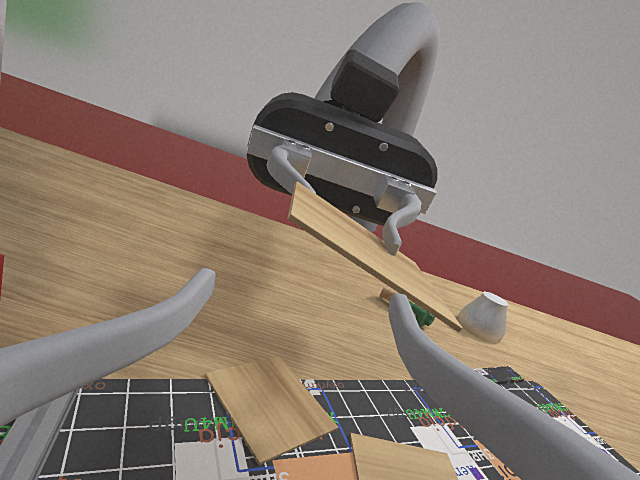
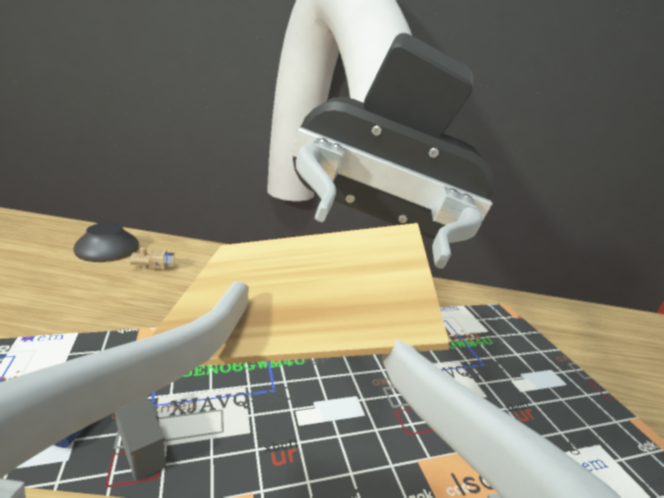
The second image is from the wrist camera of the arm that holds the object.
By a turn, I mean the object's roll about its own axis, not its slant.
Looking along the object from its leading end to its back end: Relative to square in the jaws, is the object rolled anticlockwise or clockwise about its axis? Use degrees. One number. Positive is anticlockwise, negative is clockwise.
-16
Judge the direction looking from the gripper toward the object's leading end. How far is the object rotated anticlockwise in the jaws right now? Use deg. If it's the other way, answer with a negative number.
16
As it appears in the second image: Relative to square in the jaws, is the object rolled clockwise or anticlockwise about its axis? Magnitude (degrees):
Anticlockwise, 16 deg
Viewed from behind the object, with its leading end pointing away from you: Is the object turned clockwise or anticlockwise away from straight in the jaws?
Anticlockwise
